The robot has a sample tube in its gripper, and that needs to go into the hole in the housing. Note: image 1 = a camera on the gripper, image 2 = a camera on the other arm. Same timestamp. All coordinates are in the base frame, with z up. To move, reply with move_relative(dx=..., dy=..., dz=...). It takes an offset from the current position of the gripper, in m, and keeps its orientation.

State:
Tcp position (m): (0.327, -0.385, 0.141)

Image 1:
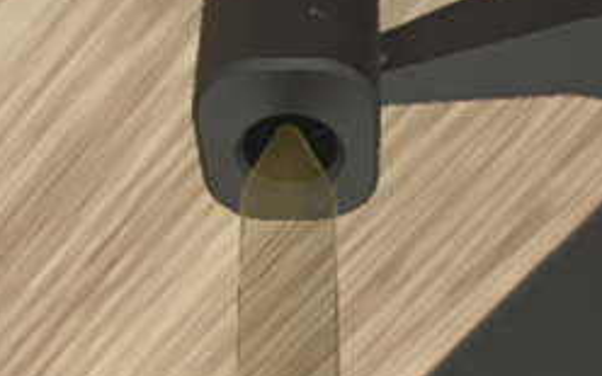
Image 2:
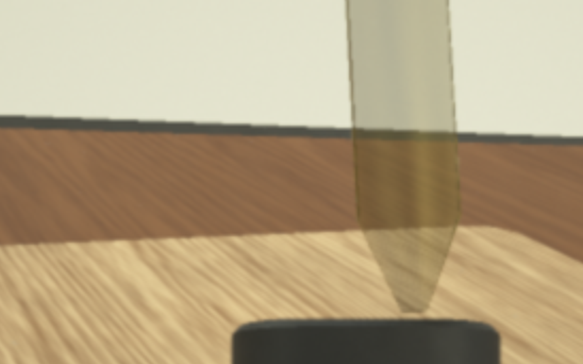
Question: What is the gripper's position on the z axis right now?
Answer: 0.141 m
